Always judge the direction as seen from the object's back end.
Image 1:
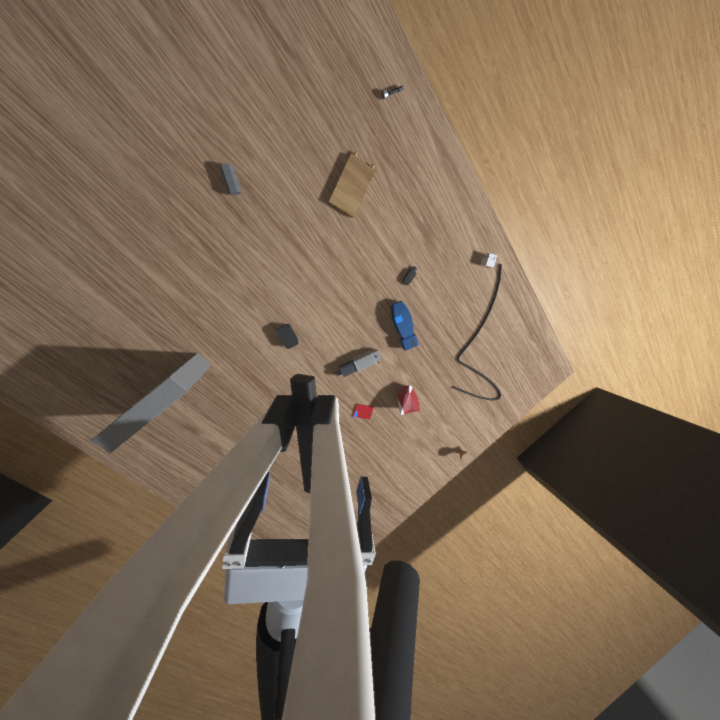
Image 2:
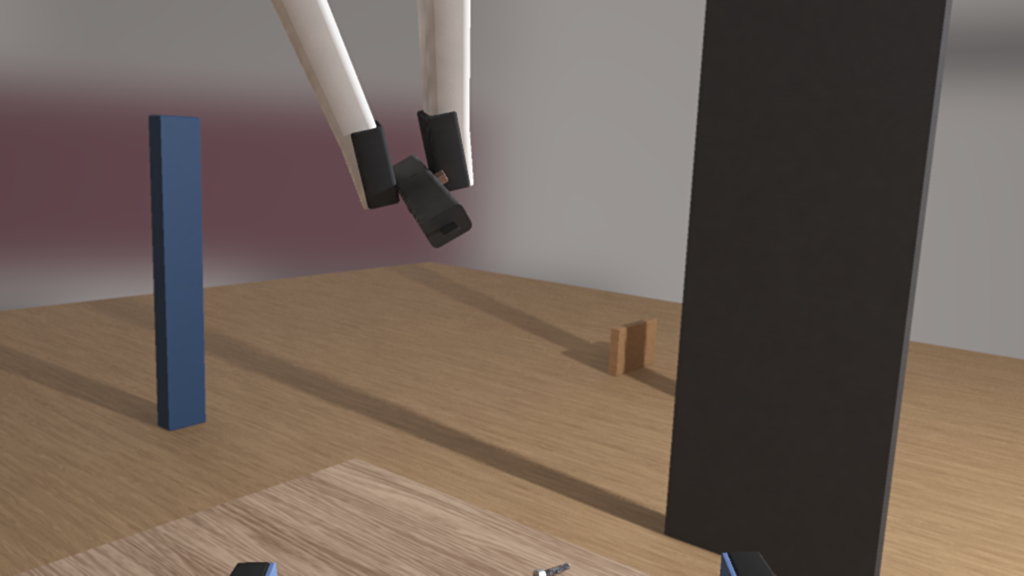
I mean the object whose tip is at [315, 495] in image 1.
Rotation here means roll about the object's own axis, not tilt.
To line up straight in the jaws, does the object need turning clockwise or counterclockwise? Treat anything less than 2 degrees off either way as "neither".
Counterclockwise
